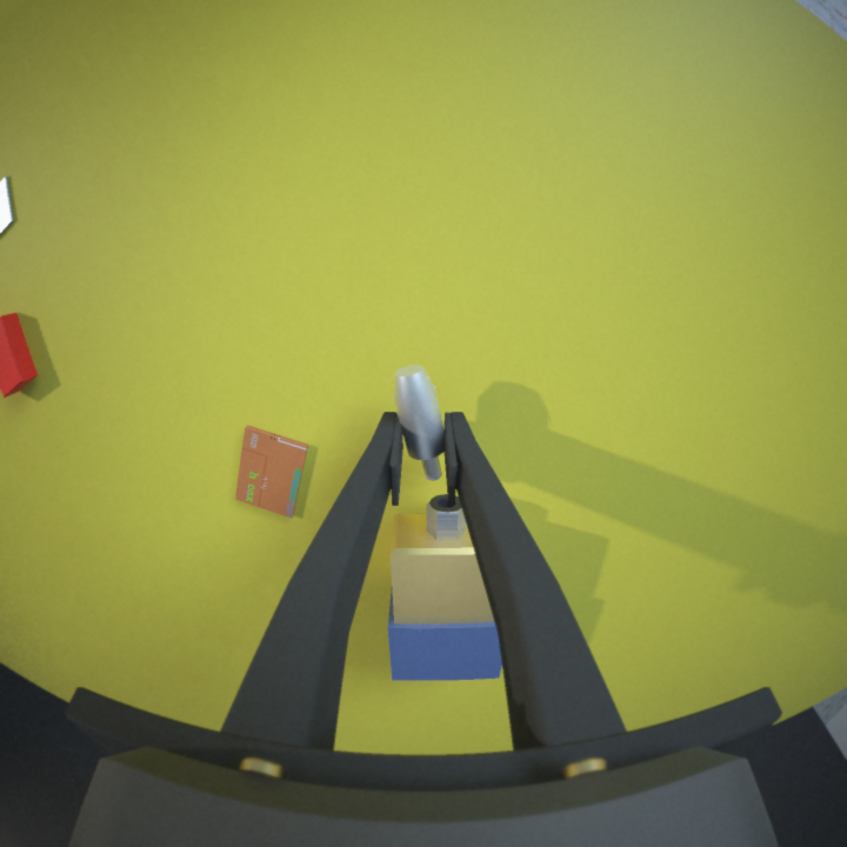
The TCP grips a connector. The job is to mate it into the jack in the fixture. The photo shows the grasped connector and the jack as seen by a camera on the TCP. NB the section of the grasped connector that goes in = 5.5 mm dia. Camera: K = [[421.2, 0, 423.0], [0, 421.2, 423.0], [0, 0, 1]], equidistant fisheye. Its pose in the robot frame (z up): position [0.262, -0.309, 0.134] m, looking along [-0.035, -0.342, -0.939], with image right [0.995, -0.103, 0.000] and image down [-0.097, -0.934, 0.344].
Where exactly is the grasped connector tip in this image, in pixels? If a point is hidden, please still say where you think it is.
(434, 477)
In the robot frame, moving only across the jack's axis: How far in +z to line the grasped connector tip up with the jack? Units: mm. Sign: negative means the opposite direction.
0.1
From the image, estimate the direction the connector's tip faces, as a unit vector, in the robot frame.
[0.10, -0.98, -0.14]
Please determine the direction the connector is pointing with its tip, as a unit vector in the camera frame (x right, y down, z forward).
[0.20, 0.86, 0.47]
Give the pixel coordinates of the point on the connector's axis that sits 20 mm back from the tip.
(421, 423)
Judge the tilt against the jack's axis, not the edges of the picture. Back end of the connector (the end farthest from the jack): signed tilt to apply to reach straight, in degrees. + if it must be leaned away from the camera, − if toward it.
9°
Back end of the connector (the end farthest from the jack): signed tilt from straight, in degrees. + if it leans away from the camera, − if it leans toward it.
-9°
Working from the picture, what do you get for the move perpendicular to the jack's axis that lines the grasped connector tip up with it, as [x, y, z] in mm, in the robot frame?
[4.2, -0.4, 0.1]
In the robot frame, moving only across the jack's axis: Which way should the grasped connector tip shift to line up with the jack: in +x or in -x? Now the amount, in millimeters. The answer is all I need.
4.2 mm +x
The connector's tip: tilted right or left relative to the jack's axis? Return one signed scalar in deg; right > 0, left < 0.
11
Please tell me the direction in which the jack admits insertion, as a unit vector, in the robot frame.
[-0.10, -0.99, 0.00]
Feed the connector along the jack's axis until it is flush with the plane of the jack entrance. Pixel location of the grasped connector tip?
(434, 502)
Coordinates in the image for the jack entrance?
(446, 502)
